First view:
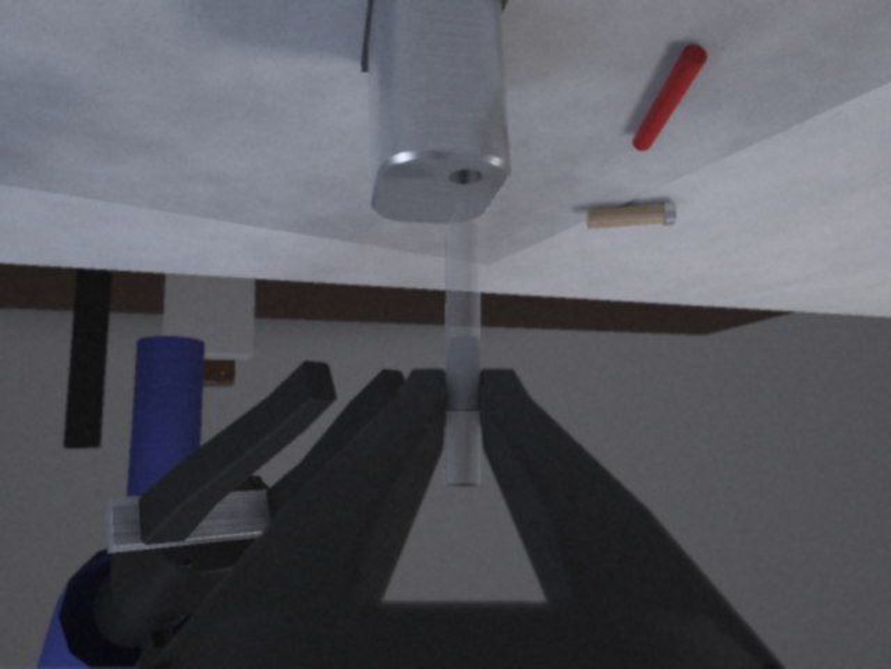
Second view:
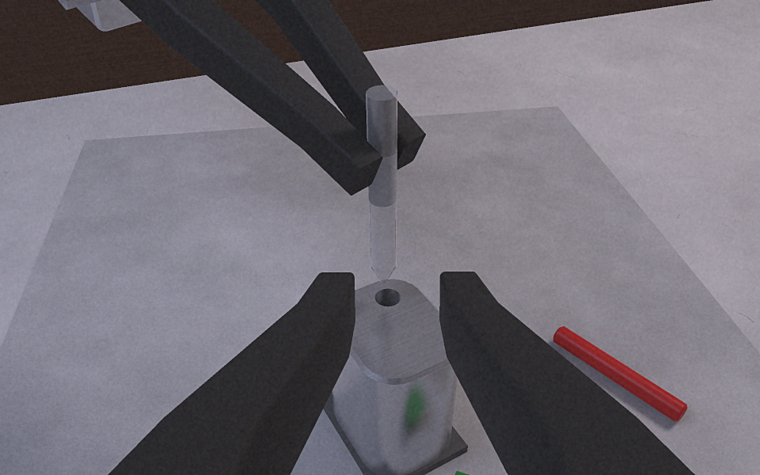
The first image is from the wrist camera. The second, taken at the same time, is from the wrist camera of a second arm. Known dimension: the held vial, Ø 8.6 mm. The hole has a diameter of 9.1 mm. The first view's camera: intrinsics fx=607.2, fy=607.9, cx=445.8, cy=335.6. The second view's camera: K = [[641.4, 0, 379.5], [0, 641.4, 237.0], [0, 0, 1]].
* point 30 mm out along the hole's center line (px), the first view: (471, 285)
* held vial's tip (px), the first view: (462, 203)
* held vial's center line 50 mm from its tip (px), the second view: (382, 160)
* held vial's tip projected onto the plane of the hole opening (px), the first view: (461, 175)
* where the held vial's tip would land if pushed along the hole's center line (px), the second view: (383, 297)
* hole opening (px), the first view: (465, 176)
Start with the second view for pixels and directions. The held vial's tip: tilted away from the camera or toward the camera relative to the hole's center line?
away
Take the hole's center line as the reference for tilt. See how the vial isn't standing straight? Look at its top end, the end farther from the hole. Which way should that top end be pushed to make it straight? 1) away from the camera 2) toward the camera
1
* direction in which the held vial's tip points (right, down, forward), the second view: [0.01, 0.75, 0.66]
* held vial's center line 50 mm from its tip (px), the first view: (462, 394)
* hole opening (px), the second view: (387, 297)
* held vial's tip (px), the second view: (383, 281)
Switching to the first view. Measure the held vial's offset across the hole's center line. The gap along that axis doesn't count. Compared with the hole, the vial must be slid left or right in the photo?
Right
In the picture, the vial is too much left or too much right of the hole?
Too much left
